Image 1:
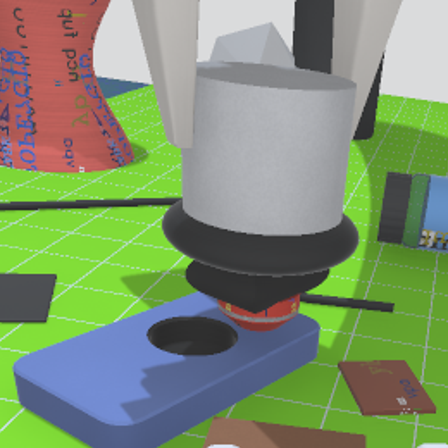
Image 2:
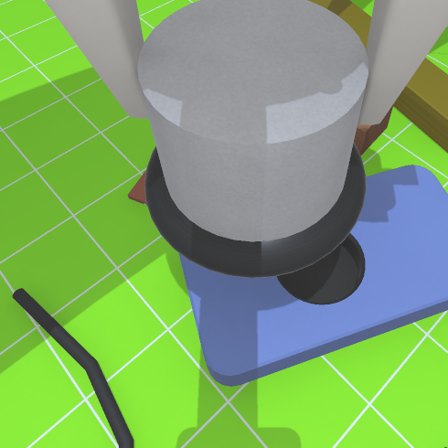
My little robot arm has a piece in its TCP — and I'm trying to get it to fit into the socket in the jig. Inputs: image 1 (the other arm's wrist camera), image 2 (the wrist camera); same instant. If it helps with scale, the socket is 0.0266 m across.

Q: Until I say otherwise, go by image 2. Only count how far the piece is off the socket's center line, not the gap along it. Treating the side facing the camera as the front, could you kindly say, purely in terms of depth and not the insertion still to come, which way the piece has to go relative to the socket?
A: Toward the front
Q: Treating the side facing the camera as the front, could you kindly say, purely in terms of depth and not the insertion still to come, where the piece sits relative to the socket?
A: Behind it
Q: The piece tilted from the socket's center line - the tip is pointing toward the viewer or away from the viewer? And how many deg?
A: 1° away
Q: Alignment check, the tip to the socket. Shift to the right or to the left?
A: Right
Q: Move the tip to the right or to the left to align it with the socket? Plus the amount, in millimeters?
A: 19.7 mm right
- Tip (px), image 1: (257, 321)
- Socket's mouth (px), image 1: (193, 335)
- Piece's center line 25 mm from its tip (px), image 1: (261, 243)
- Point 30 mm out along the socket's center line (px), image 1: (192, 240)
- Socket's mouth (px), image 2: (319, 259)
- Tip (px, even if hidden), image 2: (257, 230)
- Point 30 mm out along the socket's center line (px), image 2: (328, 206)
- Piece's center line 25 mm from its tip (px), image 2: (256, 183)
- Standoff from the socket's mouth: 4.5 mm
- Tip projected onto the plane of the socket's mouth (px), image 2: (257, 237)
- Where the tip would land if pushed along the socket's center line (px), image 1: (257, 334)
